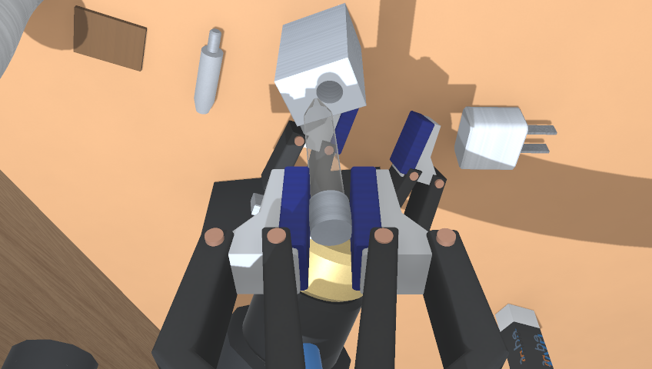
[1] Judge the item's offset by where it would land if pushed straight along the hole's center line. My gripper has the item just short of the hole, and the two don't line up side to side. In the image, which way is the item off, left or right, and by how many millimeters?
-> Left, 5 mm
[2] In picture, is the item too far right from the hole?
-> No
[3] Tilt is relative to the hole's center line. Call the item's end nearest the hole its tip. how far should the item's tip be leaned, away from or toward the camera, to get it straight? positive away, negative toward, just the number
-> +4°
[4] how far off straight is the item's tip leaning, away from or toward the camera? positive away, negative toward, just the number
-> -4°
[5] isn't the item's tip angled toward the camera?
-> yes
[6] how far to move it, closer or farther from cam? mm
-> farther, 13 mm
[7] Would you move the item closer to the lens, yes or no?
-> No
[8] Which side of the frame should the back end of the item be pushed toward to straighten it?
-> Left
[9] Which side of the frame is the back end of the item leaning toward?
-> Right
